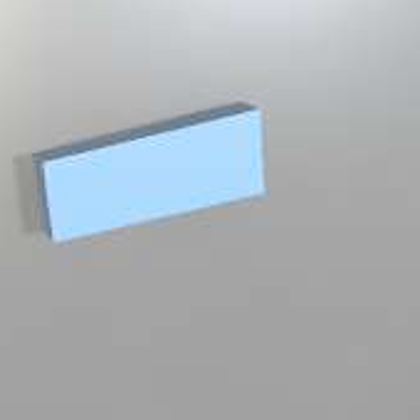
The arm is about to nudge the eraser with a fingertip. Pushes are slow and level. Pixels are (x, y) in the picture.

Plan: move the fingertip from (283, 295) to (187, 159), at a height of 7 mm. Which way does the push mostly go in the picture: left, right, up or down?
up

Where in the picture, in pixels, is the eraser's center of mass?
(146, 172)

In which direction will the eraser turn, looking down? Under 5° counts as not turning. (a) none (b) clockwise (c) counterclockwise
c
